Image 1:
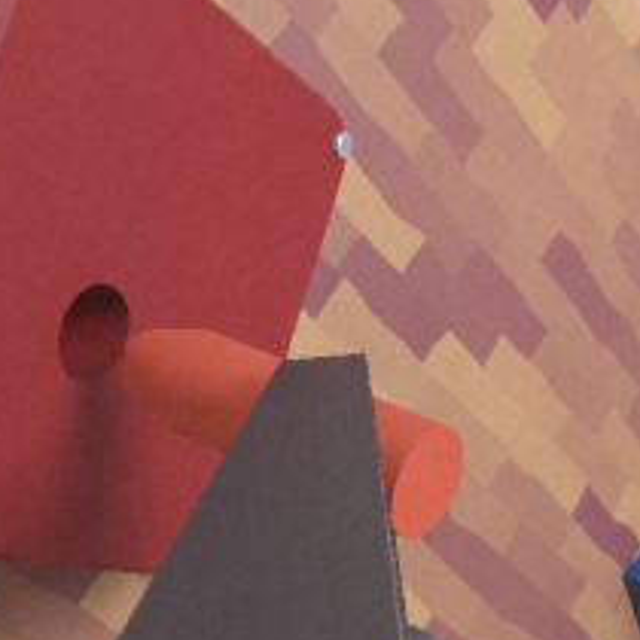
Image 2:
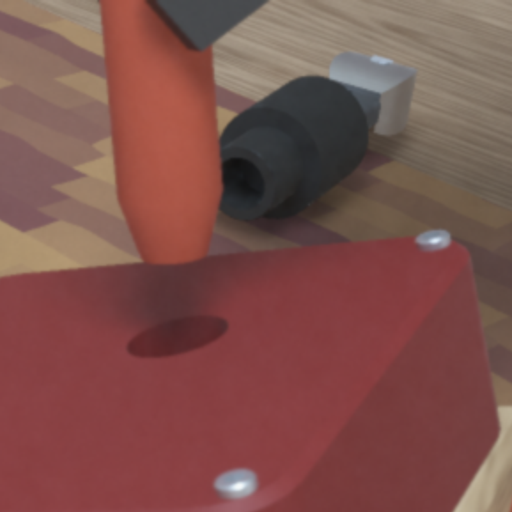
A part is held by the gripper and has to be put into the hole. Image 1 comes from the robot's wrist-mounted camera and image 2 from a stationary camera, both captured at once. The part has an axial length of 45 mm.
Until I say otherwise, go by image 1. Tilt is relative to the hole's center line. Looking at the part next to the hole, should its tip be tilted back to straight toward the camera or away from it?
Its tip should be tilted back toward the camera.
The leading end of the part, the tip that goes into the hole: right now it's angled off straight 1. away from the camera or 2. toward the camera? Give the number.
1
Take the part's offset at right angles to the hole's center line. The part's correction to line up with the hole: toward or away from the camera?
Away
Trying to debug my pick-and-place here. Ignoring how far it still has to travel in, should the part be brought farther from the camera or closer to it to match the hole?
Farther
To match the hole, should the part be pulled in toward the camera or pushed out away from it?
Pushed out
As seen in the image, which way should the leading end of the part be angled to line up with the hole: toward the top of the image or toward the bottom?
bottom
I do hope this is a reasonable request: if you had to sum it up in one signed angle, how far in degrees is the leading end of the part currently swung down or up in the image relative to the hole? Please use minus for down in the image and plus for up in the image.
+6°
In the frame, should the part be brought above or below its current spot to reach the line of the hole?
Above
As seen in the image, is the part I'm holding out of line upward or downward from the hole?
downward
